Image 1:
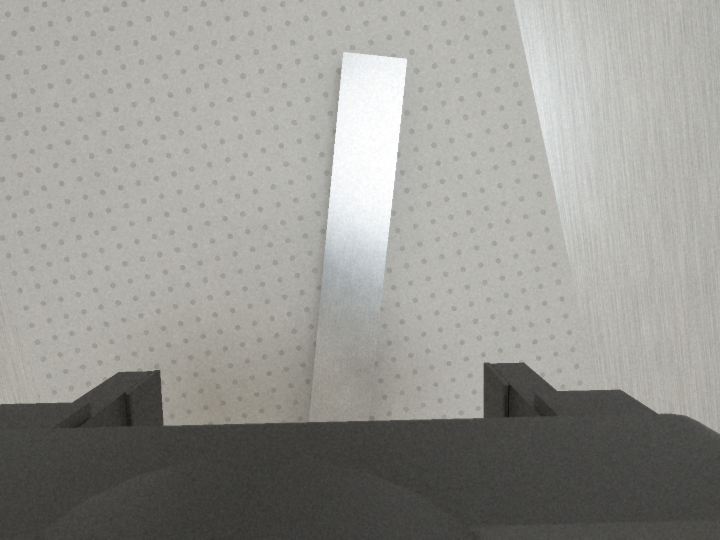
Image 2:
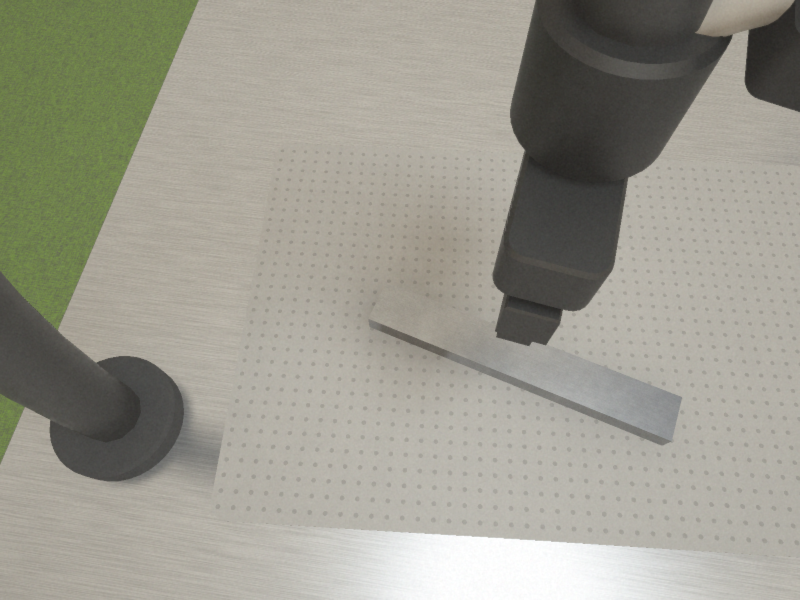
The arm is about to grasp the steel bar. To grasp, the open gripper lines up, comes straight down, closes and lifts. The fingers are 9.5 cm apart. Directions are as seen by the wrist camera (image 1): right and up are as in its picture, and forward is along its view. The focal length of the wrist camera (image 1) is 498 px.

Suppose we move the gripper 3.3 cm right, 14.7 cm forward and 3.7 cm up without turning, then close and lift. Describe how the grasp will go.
It's held firmly, and lifts cleanly.
